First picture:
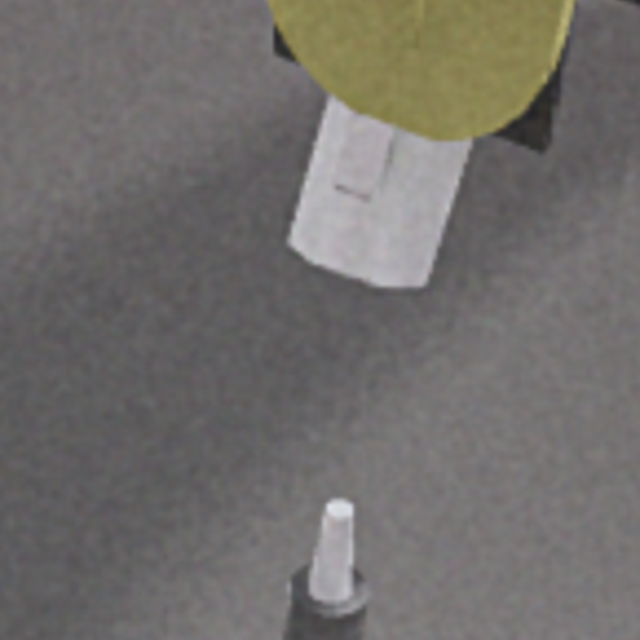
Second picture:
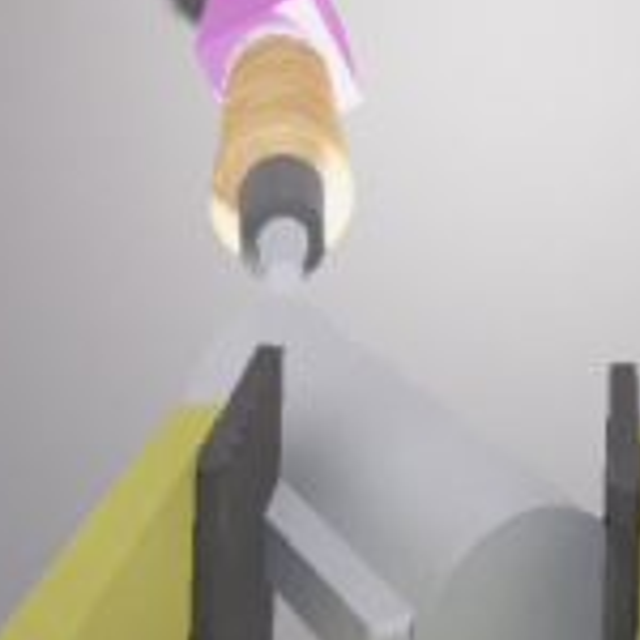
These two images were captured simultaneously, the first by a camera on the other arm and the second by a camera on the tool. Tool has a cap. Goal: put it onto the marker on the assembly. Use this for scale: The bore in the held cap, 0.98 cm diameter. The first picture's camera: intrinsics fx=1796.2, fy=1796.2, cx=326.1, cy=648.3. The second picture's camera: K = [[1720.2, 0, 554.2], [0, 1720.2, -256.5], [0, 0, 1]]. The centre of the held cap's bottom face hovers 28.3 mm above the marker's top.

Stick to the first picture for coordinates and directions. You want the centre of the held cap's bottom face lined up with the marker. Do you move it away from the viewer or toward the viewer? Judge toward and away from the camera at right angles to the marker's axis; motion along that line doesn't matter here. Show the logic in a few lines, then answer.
The first picture: leading end at x=357, y=264, marker at x=339, y=509
The second picture: leading end at x=271, y=389, marker at x=283, y=276
Let g be the gap along the axis, d the offset away from the first picture's camera, and s the offset to the right in the first picture
s ≈ -1.1 mm
In the first picture it looks 20.8 mm out along the axis: 0.75 g + 0.66 d = 20.8
In the second picture it looks -1.0 mm across the axis (right is positive): 0.95 d + 0.31 s = -1.0
Solving: g = 28.3 mm, d = -0.7 mm
=> Away
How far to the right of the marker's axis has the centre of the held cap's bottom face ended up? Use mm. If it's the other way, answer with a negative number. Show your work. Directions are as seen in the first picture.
Leading end at x=357, y=264, marker at x=339, y=509
Gap along the axis ≈ 28.3 mm
Pushed straight on, it lands at x=327, y=512
Its miss has a component of 11.6 px to the left
Scale that way ≈ 10.35 px/mm
Offset = 11.6 / 10.35 = 1.1 mm
=> -1.1
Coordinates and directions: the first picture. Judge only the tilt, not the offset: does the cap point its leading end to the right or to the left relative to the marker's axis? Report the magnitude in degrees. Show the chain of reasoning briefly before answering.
Leading end at x=357, y=264
10 mm back along its center line: x=391, y=149
If it were straight, that would be at x=369, y=159
The difference has a component of 20.8 px to the right
At about 12.18 px/mm, that's 20.8 / 12.18 = 1.7 mm
Its tail end leans asin(1.7 / 10) = 10° that way, so its leading end points to the left
=> Left, 10°
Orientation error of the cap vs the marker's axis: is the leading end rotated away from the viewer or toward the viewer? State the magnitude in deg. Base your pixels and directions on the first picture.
Toward, 21°
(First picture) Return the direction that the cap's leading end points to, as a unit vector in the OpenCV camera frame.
[-0.28, 0.87, 0.41]
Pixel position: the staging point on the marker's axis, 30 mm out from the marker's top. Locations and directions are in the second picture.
x=287, y=410
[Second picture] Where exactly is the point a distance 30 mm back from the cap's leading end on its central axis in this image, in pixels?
x=491, y=590
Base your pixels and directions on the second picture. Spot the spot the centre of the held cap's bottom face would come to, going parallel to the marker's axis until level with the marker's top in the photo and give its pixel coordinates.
x=271, y=267
